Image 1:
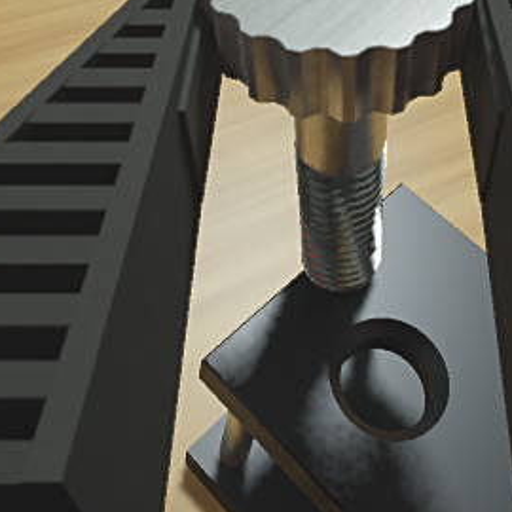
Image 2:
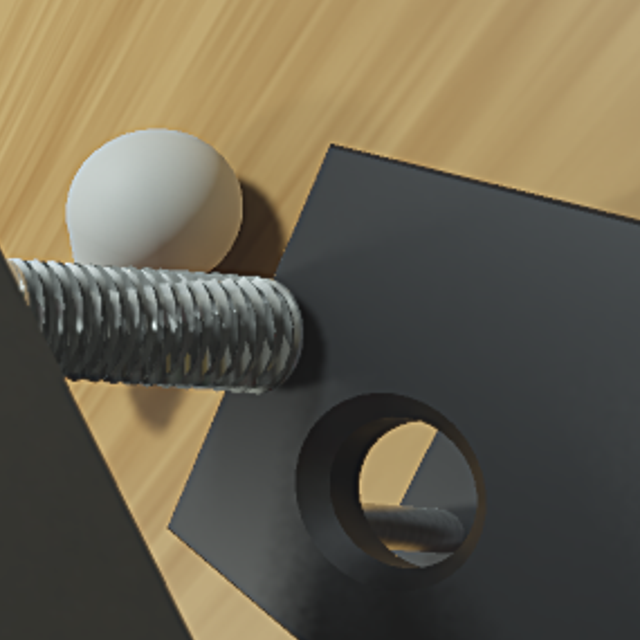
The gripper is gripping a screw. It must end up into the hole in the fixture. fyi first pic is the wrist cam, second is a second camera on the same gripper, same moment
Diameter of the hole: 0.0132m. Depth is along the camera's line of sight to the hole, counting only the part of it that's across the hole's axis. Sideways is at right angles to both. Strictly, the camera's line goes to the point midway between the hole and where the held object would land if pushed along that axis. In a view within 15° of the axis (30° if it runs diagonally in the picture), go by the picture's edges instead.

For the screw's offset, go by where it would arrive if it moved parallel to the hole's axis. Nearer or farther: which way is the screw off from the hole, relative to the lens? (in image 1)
Farther
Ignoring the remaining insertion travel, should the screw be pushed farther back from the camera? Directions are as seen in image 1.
No.
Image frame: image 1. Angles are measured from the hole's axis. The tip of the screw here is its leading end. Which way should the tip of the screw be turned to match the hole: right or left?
Left
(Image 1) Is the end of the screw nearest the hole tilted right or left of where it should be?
right
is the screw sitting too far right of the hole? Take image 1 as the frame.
no
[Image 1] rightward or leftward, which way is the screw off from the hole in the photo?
leftward
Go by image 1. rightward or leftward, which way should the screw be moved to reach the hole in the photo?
rightward
